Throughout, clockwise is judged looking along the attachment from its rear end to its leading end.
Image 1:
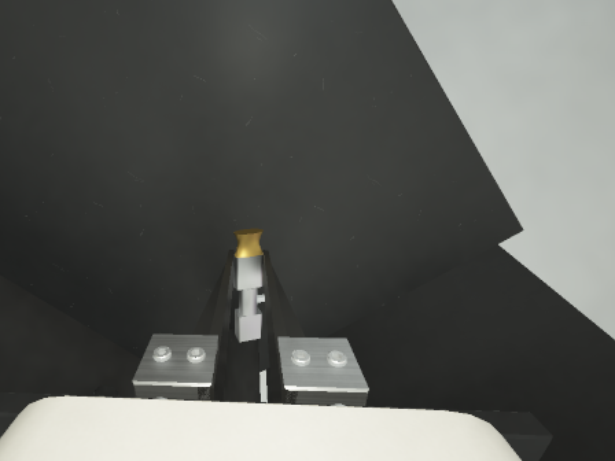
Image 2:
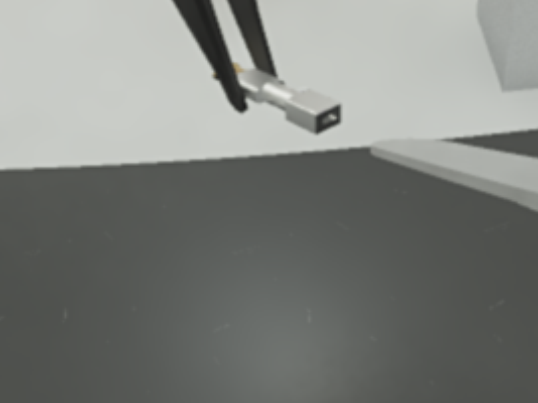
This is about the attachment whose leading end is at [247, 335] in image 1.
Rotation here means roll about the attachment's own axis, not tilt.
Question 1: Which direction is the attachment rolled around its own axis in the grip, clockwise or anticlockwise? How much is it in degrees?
18 degrees anticlockwise
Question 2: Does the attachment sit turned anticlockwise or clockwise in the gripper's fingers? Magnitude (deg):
18 degrees anticlockwise
